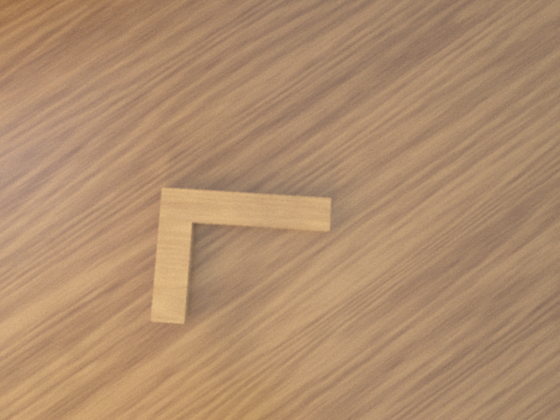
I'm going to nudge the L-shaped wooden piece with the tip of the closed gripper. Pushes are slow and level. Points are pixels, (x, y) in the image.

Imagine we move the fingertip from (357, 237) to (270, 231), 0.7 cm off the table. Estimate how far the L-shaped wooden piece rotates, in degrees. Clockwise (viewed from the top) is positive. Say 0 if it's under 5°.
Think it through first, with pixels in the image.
In the image, it goes mostly left.
The center of mass is at (219, 231).
The push's line passes through the center of mass.
Pushing left, through the center of mass, slides it with almost no turn.
Answer: 0
